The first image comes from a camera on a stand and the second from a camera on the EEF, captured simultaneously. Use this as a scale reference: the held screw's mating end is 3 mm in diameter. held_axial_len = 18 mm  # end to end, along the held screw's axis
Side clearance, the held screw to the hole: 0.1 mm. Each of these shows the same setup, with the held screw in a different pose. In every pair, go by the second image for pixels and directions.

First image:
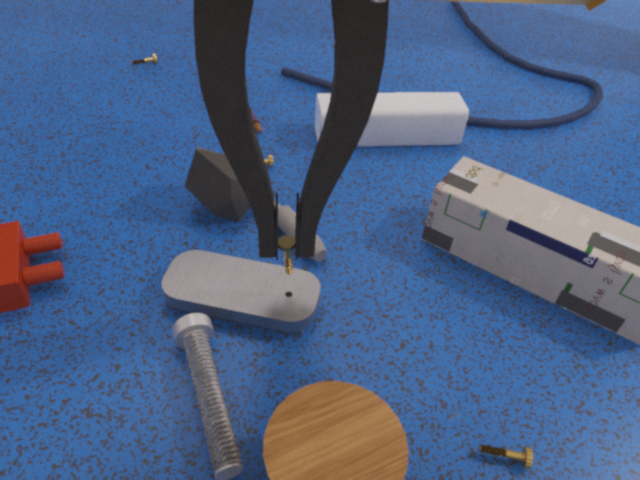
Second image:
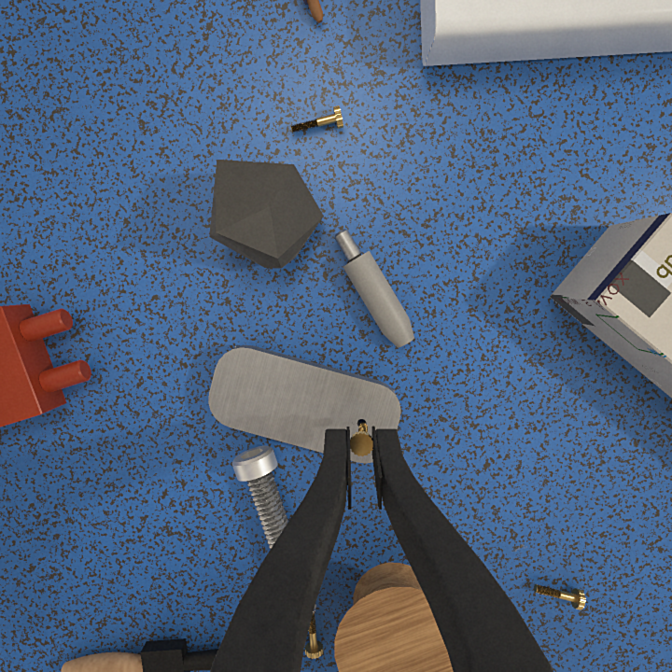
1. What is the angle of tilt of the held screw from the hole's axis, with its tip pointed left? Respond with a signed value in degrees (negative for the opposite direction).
-4
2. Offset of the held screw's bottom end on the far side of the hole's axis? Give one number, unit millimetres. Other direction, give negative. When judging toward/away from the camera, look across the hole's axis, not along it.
-2.1

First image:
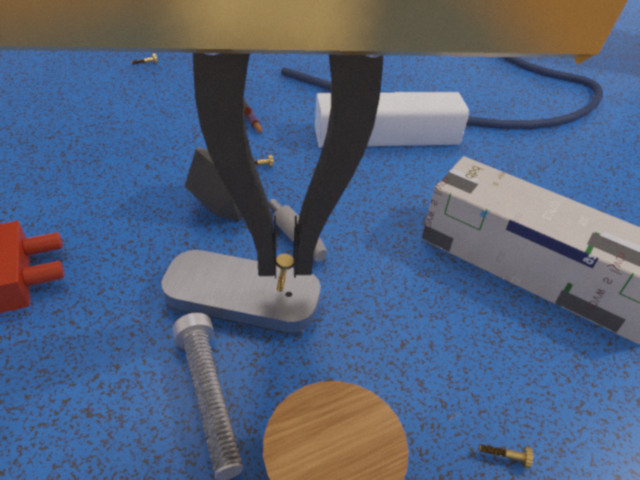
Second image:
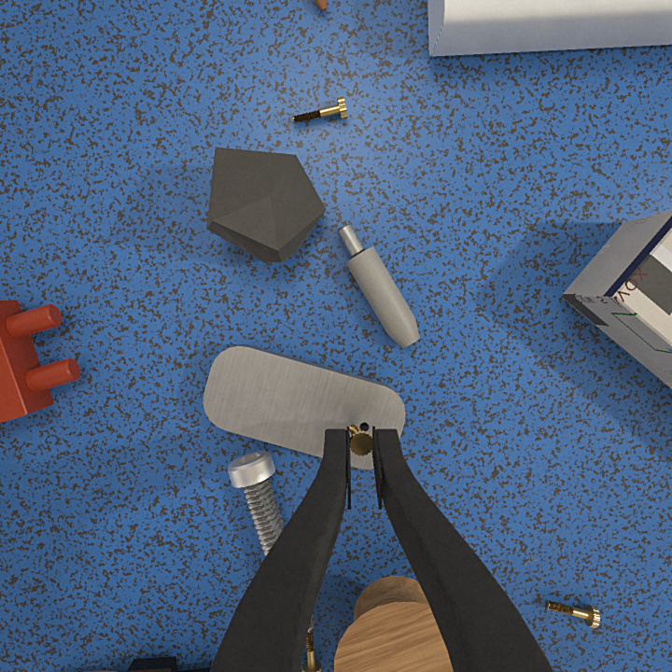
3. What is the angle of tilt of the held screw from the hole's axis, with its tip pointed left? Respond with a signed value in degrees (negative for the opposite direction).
7
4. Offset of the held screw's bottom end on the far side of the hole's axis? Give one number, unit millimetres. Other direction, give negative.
-0.8

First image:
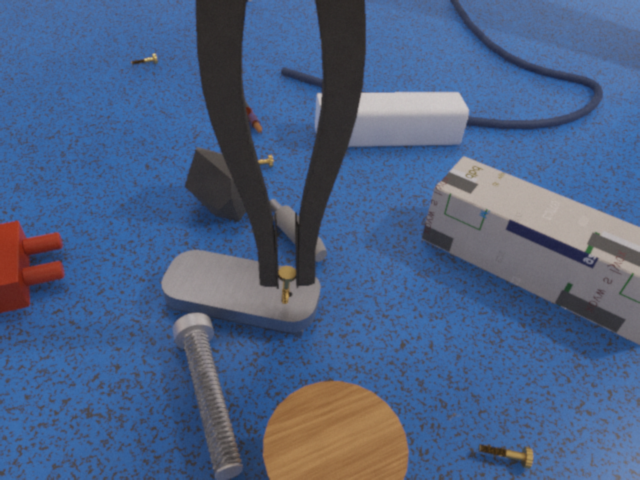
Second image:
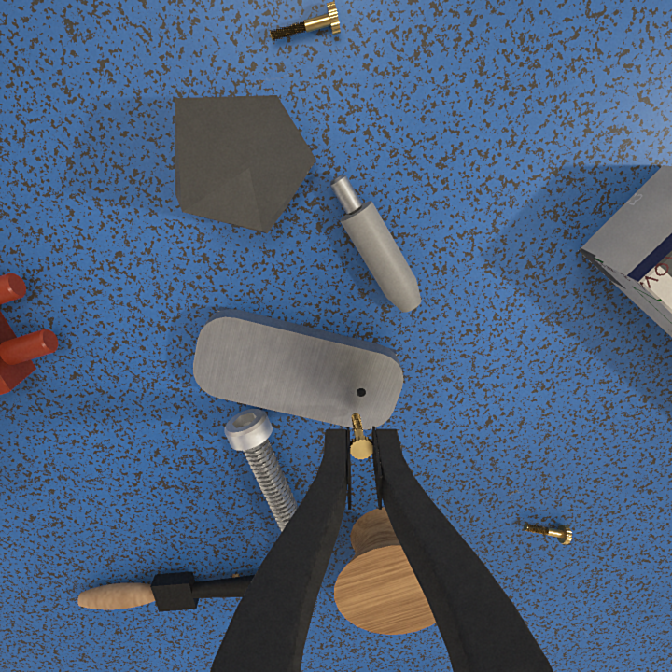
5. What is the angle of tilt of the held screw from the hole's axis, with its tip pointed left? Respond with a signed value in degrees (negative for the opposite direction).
3
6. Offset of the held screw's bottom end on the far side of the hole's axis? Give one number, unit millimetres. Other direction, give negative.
6.8

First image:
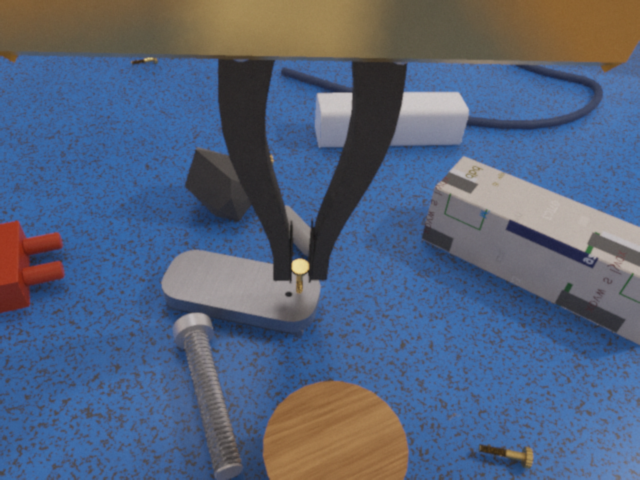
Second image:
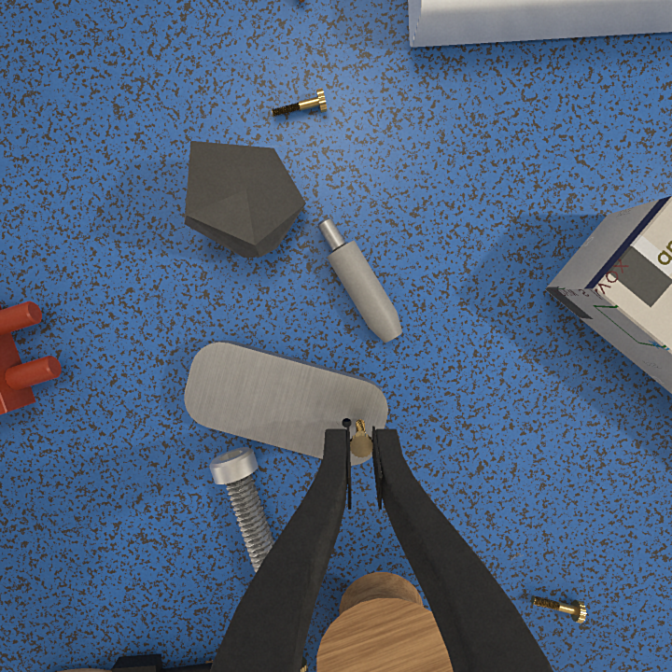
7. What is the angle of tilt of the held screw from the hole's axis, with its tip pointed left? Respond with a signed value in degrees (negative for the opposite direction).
-1
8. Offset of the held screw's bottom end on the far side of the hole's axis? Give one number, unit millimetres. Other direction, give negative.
0.0

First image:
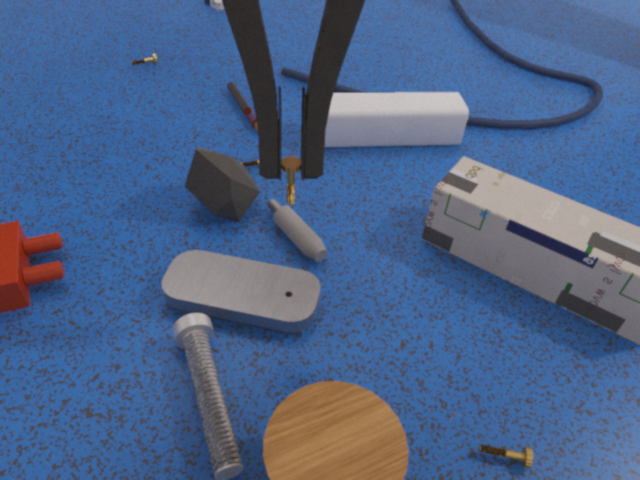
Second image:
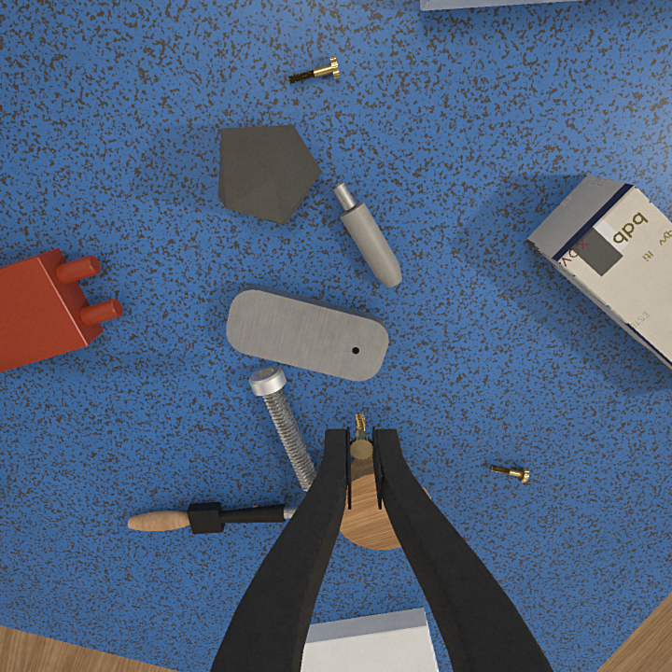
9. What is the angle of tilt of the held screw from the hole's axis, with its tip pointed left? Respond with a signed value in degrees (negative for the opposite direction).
0
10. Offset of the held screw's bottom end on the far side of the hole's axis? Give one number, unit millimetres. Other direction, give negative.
0.0

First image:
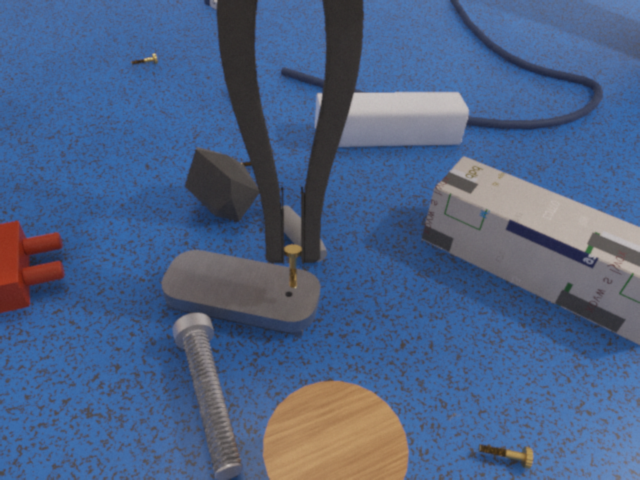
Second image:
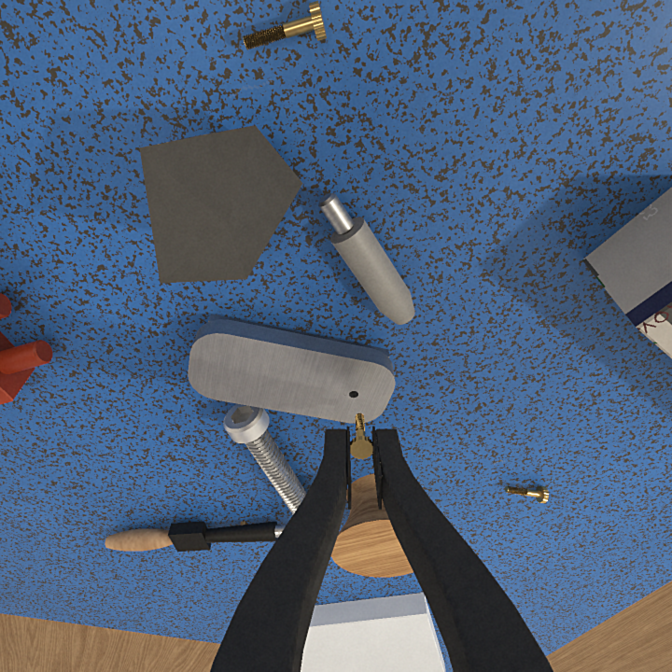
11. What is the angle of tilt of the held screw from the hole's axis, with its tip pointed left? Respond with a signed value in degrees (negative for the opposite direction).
0
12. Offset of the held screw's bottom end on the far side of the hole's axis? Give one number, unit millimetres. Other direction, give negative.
2.5
